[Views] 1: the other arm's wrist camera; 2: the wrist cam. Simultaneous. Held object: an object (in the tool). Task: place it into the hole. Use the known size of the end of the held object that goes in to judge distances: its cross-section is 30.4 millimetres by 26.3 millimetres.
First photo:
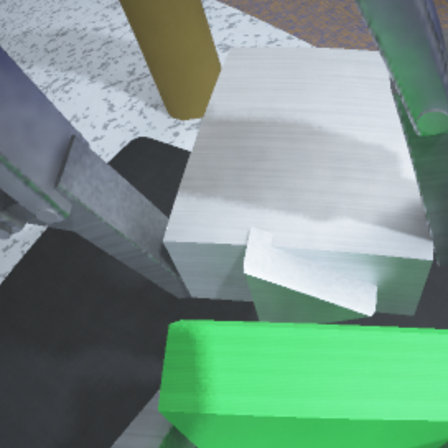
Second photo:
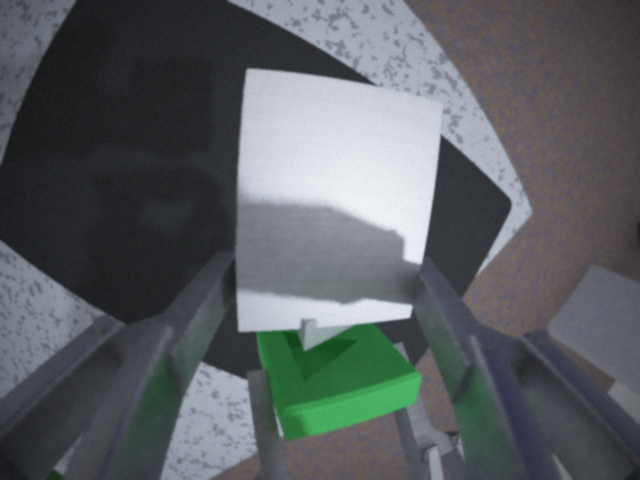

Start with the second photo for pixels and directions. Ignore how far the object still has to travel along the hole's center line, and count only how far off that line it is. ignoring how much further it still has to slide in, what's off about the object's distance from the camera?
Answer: it's too close

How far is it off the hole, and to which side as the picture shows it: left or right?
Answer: 1.0 mm to the right

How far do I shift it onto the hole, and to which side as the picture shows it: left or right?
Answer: 1.0 mm to the left

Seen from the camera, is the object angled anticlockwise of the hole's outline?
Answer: No

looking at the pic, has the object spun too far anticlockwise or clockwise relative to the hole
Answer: clockwise

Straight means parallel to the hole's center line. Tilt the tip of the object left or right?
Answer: Right

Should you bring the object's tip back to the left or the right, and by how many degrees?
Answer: The right, 4°
